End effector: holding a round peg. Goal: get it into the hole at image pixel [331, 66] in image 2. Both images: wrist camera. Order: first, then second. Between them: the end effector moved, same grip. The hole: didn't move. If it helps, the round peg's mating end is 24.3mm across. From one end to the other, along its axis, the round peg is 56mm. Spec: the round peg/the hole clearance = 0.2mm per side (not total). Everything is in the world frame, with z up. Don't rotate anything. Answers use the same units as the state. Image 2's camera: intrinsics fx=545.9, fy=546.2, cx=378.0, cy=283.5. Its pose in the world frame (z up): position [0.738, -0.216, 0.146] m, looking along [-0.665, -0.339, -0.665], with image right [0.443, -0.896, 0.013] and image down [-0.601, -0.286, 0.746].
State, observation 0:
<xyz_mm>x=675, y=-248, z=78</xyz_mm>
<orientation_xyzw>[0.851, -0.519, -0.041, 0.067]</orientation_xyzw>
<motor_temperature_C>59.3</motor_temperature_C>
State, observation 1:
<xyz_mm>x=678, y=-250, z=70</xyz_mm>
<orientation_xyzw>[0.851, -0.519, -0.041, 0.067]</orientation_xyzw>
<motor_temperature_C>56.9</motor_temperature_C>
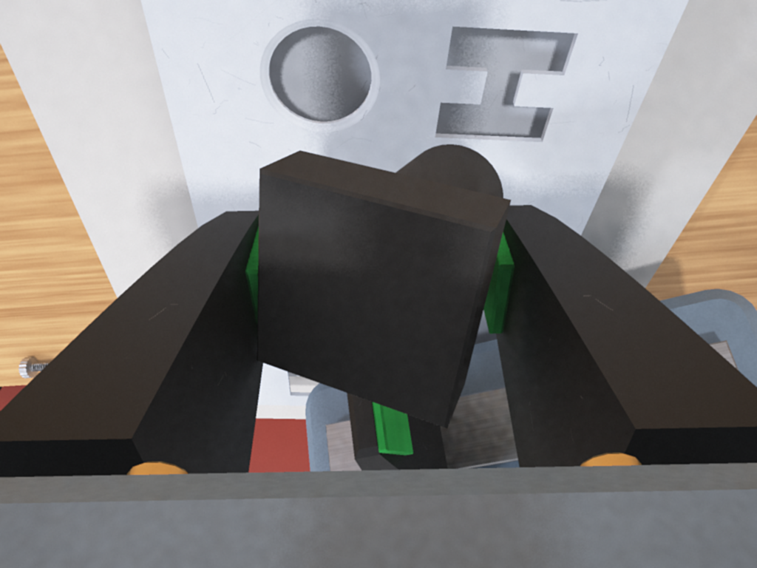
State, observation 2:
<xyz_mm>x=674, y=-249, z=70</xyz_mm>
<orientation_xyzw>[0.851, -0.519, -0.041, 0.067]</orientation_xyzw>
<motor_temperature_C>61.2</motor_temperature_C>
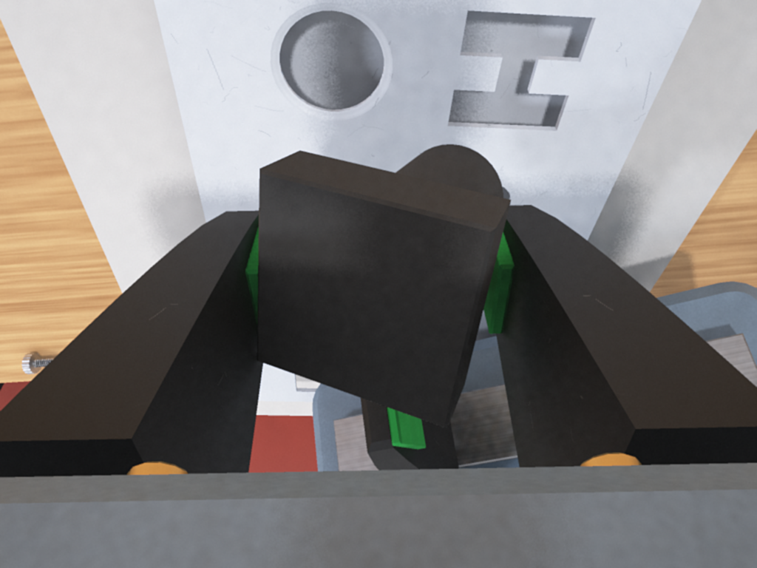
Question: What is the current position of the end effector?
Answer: x=674, y=-249, z=70

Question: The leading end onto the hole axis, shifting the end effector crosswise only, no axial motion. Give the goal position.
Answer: x=679, y=-216, z=70
